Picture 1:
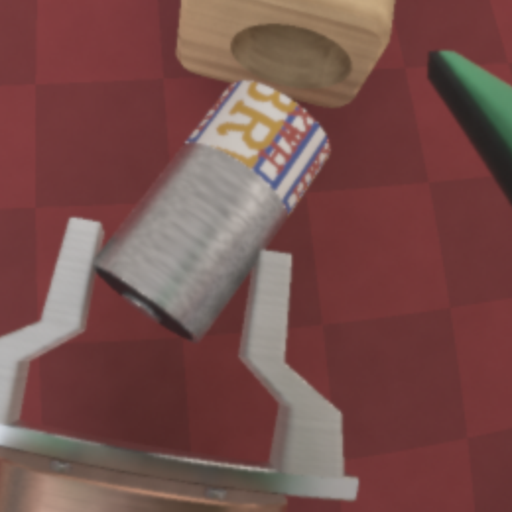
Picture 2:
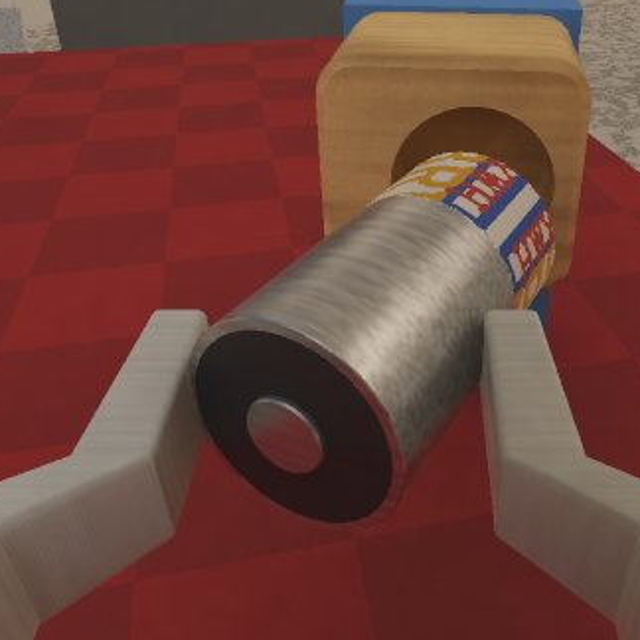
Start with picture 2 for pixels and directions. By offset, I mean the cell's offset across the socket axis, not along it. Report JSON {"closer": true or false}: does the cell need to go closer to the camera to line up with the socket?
{"closer": true}
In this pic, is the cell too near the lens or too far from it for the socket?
Too far
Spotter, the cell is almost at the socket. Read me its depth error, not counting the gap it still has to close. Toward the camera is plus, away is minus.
-1.3 mm
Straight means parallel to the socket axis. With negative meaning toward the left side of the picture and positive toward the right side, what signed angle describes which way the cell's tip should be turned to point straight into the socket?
-21°
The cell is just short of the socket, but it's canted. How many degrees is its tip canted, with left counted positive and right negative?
-21°
